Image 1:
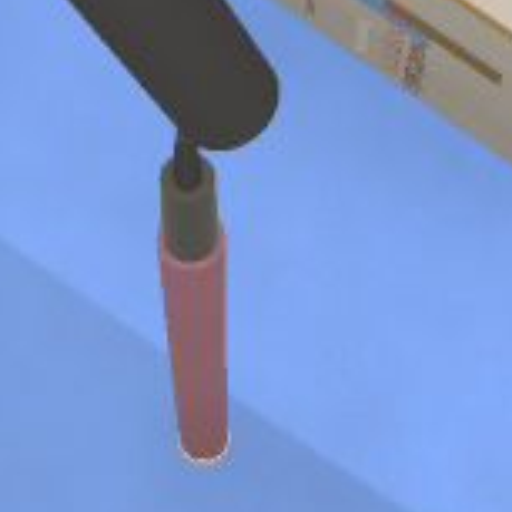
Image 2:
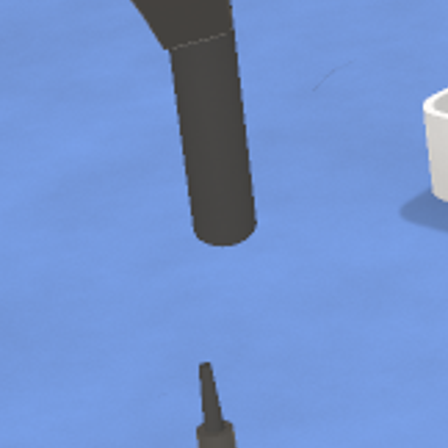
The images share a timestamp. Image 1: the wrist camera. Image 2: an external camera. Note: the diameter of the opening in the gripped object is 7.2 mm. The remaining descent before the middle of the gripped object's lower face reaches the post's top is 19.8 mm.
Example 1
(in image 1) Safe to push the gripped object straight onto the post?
No. Swing the gripped object's upper end 19 deg right, pivoting on its bottom. Shift the gripped object 3.9 mm left and 6.5 mm to the far side. Then guide it straight on.
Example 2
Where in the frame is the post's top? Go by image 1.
[185, 133]
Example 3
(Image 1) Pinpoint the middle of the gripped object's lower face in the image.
[227, 101]
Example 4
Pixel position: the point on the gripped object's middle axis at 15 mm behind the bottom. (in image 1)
[165, 20]
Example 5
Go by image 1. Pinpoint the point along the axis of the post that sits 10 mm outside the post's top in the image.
[183, 86]
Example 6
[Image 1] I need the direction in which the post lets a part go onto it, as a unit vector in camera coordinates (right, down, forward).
[-0.21, 0.26, 0.94]
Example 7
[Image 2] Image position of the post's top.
[204, 365]
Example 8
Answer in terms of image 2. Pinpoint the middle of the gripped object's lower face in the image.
[225, 226]
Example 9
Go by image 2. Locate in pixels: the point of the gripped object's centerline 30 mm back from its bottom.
[205, 69]
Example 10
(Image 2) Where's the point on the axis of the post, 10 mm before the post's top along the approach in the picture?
[195, 304]
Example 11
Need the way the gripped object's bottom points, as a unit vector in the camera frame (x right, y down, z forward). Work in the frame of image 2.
[0.08, 0.70, 0.71]
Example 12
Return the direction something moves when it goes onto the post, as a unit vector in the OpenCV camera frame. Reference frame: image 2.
[0.13, 0.89, 0.44]
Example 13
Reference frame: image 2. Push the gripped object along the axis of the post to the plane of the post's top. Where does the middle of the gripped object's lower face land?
[242, 346]
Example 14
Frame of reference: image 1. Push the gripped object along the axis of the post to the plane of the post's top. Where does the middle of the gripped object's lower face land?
[227, 193]
